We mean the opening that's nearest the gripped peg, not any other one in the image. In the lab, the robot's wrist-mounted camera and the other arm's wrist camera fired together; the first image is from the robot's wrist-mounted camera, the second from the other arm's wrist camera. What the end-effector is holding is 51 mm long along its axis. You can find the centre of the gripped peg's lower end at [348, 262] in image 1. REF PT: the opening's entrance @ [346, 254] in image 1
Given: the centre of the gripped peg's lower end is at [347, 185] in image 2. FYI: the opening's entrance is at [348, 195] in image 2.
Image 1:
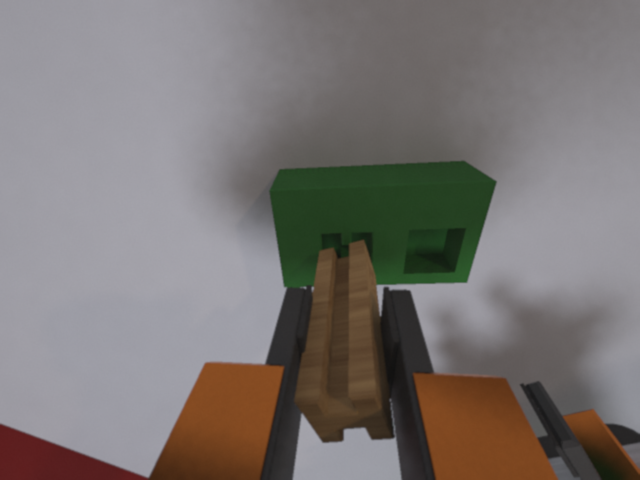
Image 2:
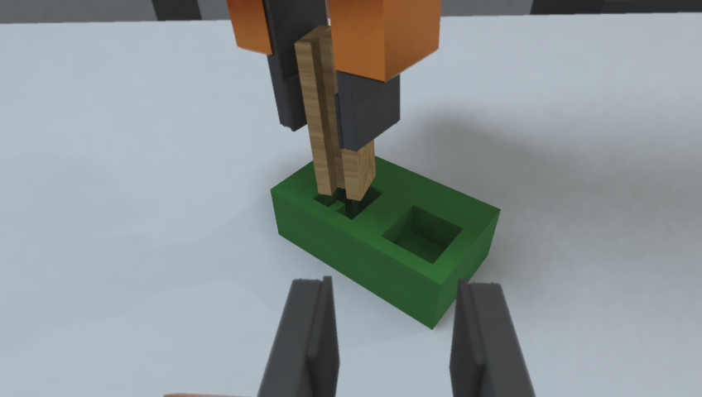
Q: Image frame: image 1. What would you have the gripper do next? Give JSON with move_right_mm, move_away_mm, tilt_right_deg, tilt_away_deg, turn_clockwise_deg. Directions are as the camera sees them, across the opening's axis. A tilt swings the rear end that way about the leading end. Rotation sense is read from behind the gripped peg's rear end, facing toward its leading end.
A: {"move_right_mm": -0.1, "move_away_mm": -0.1, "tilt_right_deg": 4, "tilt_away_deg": 0, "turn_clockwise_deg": 17}
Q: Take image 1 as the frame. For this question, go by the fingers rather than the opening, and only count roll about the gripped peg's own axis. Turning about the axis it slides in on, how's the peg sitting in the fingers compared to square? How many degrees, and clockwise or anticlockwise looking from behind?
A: 17 degrees anticlockwise
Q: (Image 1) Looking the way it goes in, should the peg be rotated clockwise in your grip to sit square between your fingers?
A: Yes
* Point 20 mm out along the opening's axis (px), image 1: [351, 292]
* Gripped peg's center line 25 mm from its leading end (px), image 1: [347, 317]
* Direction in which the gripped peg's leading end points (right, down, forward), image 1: [0.10, -0.52, 0.85]
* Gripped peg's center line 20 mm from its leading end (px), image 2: [342, 134]
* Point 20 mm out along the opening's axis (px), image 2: [346, 148]
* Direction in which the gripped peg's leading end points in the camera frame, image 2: [0.08, 0.78, 0.62]
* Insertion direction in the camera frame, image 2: [0.02, 0.75, 0.66]
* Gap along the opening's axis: 4.7 mm
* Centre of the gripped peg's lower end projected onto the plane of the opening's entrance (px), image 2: [348, 195]
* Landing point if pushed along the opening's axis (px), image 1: [347, 255]
